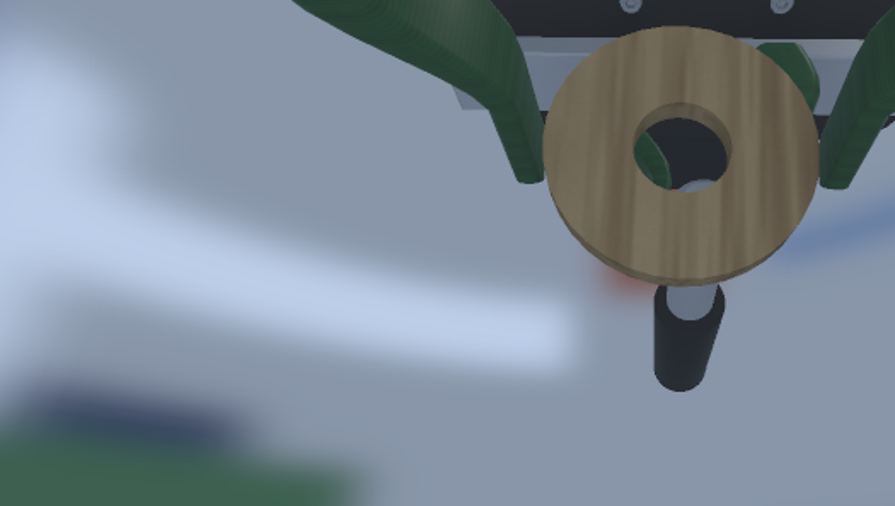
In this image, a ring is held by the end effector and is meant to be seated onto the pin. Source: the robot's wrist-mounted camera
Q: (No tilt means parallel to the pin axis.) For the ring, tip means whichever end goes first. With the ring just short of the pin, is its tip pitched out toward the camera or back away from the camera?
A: Back away from the camera

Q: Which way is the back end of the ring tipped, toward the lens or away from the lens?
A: Toward the lens

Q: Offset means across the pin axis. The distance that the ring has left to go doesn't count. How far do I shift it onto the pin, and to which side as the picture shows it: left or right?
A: 5.4 mm to the right

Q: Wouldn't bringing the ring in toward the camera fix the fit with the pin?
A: Yes

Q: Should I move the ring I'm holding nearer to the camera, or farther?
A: I should move it nearer.

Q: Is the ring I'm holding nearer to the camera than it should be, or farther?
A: It's farther than it should be.

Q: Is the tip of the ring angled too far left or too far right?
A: Too far left

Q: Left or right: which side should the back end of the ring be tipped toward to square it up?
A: Left
